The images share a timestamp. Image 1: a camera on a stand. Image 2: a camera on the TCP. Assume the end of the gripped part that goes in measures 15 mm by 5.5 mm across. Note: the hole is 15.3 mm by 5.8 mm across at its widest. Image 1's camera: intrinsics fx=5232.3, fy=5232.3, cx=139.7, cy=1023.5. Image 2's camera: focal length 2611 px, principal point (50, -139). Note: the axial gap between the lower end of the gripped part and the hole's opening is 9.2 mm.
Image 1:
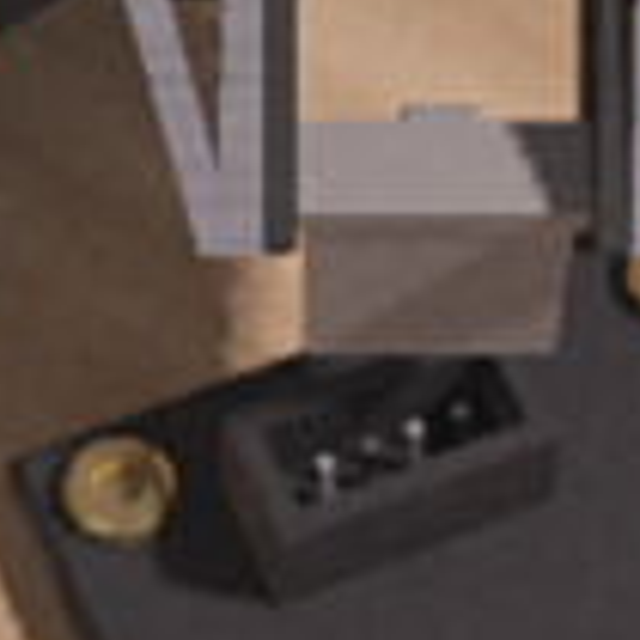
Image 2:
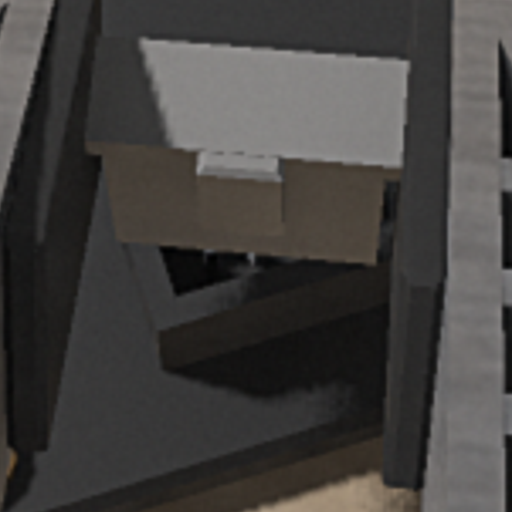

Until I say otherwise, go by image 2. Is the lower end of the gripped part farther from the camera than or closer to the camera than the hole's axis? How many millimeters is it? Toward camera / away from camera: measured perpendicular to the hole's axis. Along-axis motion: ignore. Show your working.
Image 2: leading end at (249, 209), hole at (278, 218)
Image 1: leading end at (426, 313), hole at (394, 425)
Let g be the gap along the axis, d the offset away from image 2's camera, and s the offset to the right in image 2
s ≈ -1.7 mm
In image 2 it looks 0.5 mm out along the axis: 0.32 g + 0.95 d + 0.02 s = 0.5
In image 1 it looks 6.8 mm out along the axis: 0.45 g - 0.87 d - 0.18 s = 6.8
Solving: g = 9.4 mm, d = -2.6 mm
Answer: Closer, 2.6 mm
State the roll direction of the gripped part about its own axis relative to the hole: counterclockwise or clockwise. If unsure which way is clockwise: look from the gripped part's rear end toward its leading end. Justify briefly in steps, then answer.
Across its leading end, its midline runs from (122, 198) to (378, 220)
Matched to the hole, that would run from (127, 247) to (371, 172)
So it's rolled about 23° clockwise
Answer: Clockwise
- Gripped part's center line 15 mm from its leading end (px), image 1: (440, 189)
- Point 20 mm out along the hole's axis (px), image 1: (410, 267)
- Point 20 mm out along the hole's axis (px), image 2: (279, 101)
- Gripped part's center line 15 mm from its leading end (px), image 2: (247, 118)
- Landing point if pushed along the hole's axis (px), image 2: (250, 258)
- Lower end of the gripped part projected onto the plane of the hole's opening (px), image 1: (418, 385)
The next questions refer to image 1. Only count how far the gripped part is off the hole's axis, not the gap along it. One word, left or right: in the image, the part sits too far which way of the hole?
right
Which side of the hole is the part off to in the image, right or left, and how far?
Right, 1.2 mm
